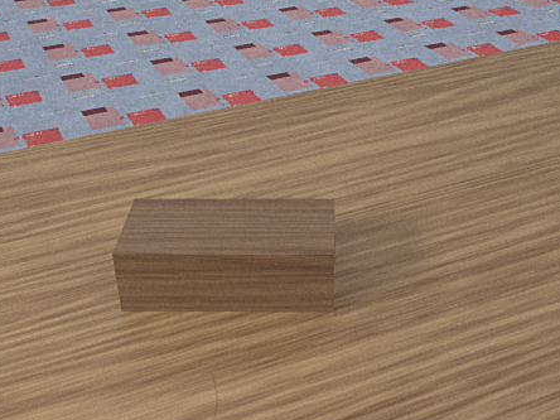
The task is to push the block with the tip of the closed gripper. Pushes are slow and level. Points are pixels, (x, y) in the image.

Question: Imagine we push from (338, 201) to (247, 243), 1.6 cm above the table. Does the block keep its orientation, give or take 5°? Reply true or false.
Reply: false
